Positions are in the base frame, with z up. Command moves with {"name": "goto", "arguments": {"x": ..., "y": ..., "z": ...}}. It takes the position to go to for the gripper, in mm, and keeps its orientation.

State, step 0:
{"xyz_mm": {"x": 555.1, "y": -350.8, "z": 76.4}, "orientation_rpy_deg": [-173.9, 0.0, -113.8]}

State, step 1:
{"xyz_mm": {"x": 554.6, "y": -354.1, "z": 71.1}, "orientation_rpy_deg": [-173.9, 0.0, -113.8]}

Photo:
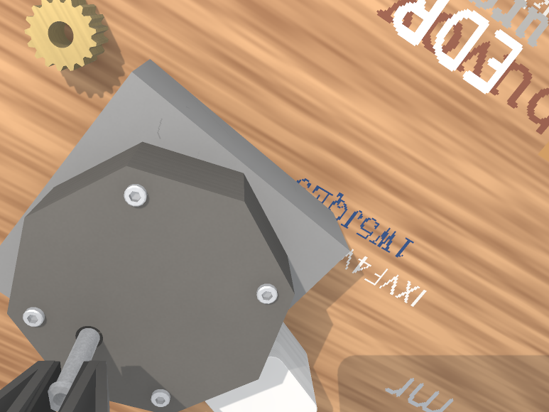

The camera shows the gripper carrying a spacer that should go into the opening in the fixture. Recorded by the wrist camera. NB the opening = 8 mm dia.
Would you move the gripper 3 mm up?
{"name": "goto", "arguments": {"x": 554.6, "y": -354.1, "z": 74.1}}
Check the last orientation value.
[-173.9, 0.0, -113.8]
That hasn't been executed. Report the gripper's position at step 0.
{"x": 555.1, "y": -350.8, "z": 76.4}
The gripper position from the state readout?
{"x": 554.6, "y": -354.1, "z": 71.1}
